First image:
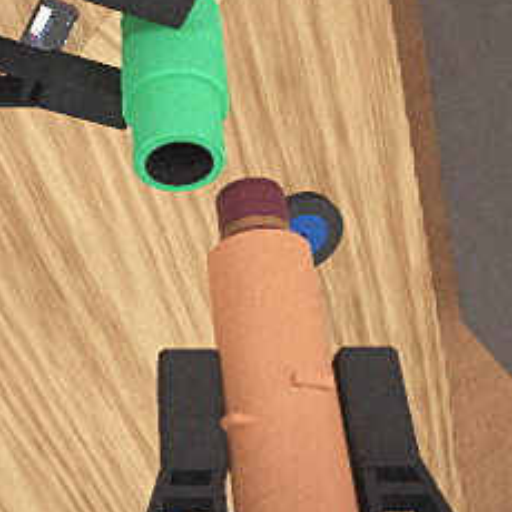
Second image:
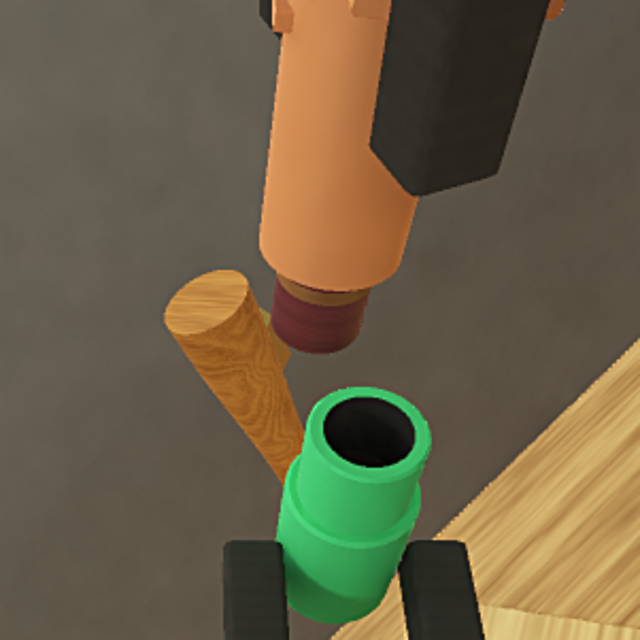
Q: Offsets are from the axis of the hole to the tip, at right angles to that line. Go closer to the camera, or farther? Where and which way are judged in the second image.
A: Closer.
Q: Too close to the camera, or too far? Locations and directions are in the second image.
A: Too far.
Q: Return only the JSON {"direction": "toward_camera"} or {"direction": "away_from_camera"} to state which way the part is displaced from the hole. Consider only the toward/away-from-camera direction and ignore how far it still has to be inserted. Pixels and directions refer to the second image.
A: {"direction": "away_from_camera"}
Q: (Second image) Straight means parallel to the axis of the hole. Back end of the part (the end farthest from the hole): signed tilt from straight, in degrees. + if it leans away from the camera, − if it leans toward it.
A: 3°
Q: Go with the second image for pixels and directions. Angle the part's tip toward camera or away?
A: away
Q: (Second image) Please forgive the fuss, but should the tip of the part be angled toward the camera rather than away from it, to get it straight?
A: No
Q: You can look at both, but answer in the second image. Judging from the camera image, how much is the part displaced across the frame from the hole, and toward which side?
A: 9 mm toward the left
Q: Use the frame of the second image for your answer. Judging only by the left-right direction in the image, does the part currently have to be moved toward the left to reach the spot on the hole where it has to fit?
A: No
